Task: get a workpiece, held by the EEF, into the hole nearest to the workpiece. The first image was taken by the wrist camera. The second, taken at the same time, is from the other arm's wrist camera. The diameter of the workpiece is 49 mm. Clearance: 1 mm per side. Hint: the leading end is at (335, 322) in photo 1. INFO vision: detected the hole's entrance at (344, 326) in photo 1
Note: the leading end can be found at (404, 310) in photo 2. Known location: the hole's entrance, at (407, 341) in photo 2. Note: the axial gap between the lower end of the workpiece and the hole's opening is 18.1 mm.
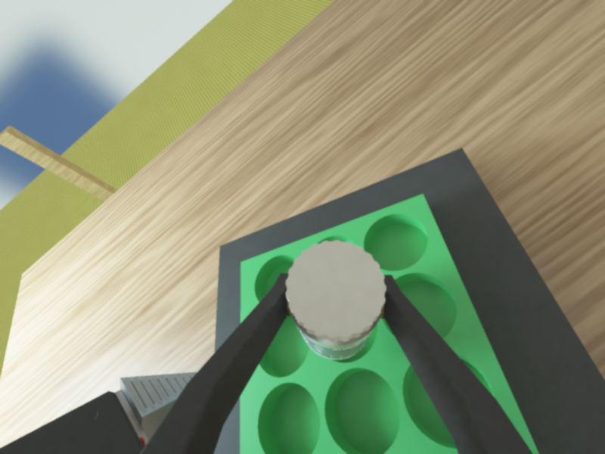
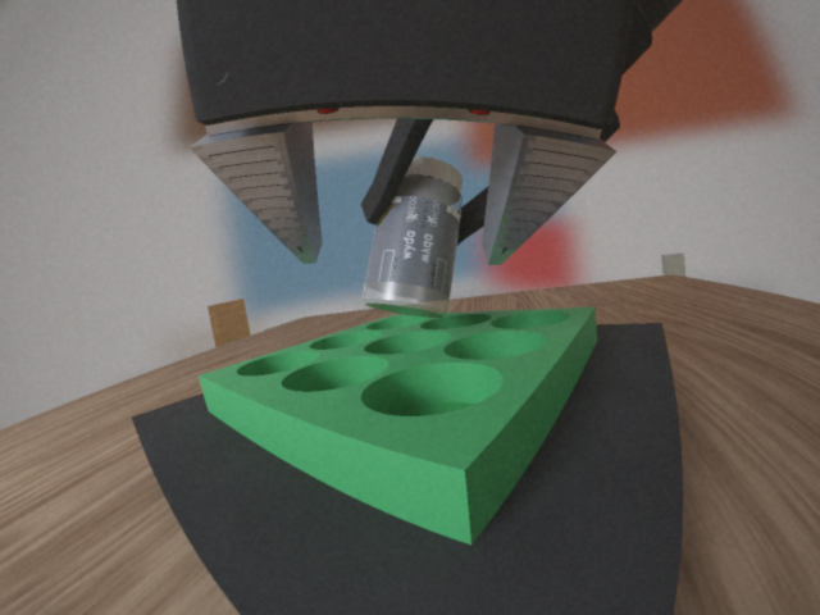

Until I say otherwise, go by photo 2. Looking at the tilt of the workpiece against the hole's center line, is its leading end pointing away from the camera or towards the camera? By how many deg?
13 degrees towards
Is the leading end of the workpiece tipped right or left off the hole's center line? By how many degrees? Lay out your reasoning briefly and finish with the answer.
Leading end at (404, 310)
50 mm back along its center line: (417, 227)
If it were straight, that would be at (390, 223)
The difference has a component of 26.4 px right
At about 1.74 px/mm, that's 26.4 / 1.74 = 15.2 mm
Its rear end leans asin(15.2 / 50) = 18° that way, so its leading end points left
Final answer: 18 degrees left
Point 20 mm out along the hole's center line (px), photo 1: (334, 320)
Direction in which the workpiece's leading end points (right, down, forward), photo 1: [0.08, 0.49, 0.87]
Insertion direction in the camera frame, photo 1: [0.45, 0.47, 0.76]
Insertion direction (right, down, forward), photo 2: [0.15, 0.98, 0.13]
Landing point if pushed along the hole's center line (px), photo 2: (408, 341)
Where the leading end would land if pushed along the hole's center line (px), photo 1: (344, 327)
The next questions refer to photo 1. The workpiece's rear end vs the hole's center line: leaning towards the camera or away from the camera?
Towards
